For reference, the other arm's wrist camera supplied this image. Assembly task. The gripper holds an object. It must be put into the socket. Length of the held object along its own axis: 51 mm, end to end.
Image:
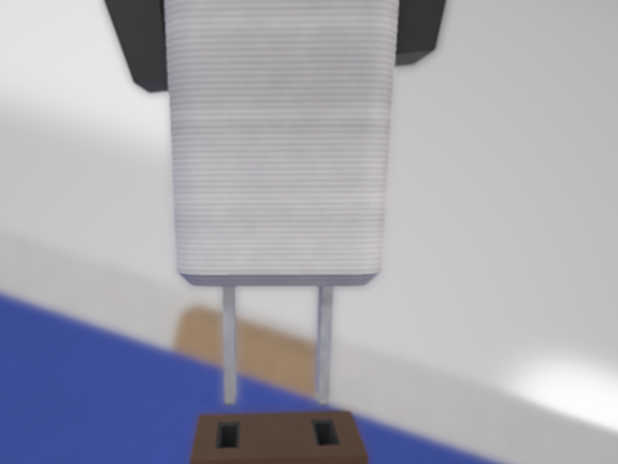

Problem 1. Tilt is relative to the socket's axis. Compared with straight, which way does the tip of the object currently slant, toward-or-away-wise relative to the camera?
Toward the camera
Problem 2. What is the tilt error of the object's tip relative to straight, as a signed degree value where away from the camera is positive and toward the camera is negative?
-4°
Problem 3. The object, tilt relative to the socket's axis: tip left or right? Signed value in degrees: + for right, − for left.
-1
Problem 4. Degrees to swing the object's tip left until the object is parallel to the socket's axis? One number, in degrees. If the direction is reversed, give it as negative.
-1
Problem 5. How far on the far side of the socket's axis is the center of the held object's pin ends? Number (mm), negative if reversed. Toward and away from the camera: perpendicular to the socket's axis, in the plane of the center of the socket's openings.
6
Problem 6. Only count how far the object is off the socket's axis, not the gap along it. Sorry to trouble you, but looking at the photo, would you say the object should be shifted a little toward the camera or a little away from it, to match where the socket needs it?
toward
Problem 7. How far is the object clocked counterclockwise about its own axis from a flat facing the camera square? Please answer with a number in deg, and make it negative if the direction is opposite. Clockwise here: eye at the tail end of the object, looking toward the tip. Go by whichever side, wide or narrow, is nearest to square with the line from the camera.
1
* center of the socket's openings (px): [276, 433]
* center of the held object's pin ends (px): [276, 399]
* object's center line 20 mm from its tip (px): [277, 253]
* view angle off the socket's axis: 64°
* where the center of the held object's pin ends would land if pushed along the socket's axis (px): [276, 413]
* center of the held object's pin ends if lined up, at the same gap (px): [276, 417]
